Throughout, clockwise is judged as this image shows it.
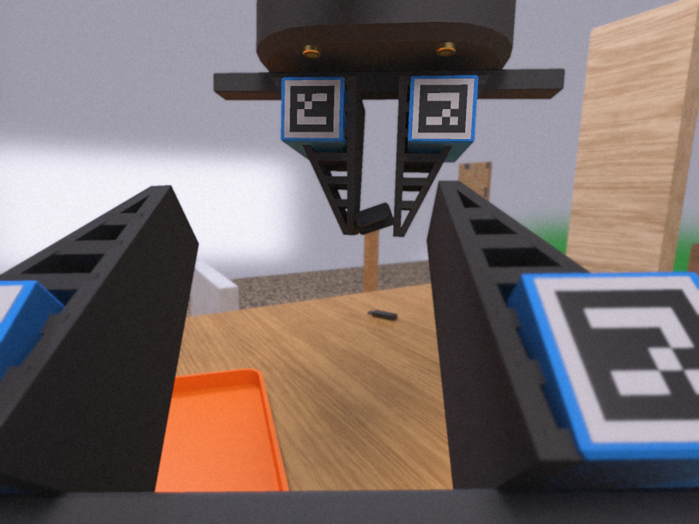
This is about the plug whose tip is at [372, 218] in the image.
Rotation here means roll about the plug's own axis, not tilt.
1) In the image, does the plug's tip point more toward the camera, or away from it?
toward

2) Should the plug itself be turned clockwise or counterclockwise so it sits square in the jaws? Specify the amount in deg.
clockwise, 21 degrees

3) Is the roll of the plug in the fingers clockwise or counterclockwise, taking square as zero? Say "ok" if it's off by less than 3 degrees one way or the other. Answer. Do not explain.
counterclockwise
